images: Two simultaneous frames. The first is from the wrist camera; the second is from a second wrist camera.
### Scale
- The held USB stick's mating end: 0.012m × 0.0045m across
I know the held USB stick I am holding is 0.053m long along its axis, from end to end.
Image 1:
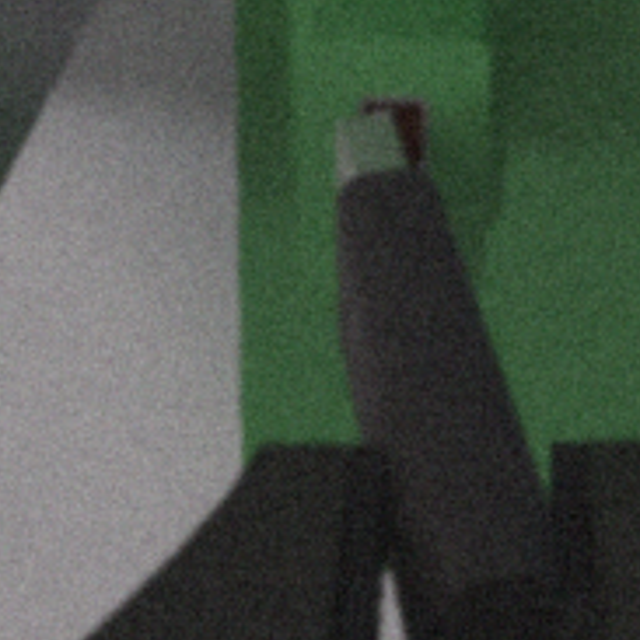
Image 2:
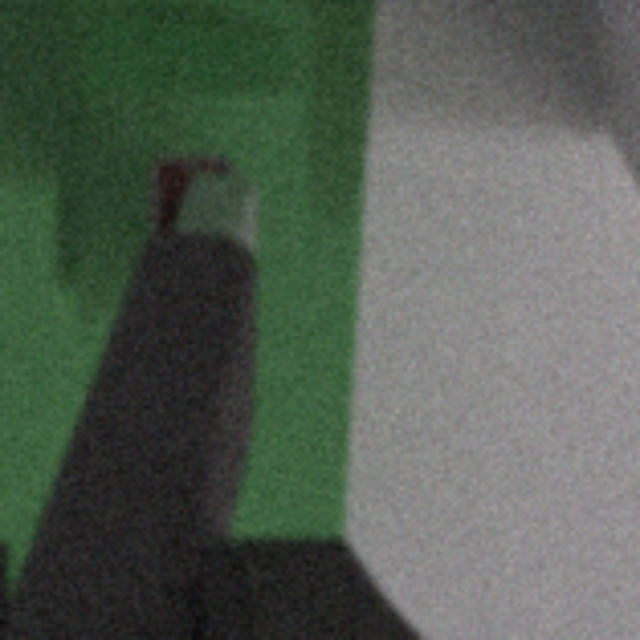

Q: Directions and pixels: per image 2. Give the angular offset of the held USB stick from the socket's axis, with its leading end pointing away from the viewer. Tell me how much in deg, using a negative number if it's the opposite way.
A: 2
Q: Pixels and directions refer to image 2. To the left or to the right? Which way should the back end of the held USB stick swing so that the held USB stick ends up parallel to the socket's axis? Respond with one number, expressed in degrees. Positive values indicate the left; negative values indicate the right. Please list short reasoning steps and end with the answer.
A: Leading end at (224, 250)
30 mm back along its center line: (149, 505)
If it were straight, that would be at (255, 518)
The difference has a component of 103.7 px to the left
At about 17.75 px/mm, that's 103.7 / 17.75 = 5.8 mm
Its back end leans asin(5.8 / 30) = 11° that way, so its leading end points to the right
=> -11
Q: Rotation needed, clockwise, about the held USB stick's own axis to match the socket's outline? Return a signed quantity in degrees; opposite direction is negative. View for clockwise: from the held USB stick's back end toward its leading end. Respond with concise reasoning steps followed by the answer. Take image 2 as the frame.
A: Across its leading end, its midline runs from (192, 248) to (255, 253)
Matched to the socket, that would run from (192, 247) to (255, 254)
So it's rolled about 1° anticlockwise
=> 1
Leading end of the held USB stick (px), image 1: (364, 181)
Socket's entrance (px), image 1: (392, 169)
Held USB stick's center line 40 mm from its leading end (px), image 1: (458, 515)
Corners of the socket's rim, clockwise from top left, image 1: (364, 100), (423, 101), (421, 236), (363, 235)
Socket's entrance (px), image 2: (190, 241)
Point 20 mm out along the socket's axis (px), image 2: (204, 402)
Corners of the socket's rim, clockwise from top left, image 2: (159, 162), (227, 163), (221, 318), (154, 317)
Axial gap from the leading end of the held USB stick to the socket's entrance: 1.7 mm
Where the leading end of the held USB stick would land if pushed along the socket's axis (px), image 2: (222, 239)
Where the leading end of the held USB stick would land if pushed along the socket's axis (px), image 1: (365, 171)
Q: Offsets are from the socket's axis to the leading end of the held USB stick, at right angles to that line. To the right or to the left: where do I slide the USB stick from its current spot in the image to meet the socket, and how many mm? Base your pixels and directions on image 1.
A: To the right, 2.3 mm
